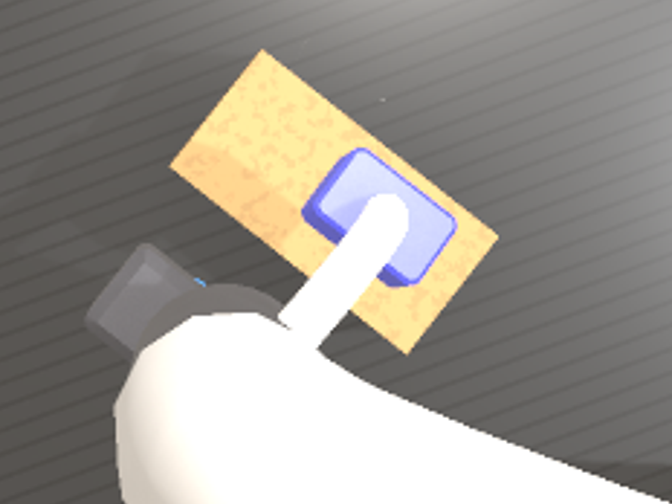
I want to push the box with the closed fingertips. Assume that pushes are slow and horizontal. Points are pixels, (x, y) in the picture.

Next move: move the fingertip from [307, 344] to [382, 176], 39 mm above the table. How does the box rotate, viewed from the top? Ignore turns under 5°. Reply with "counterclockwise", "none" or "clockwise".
counterclockwise
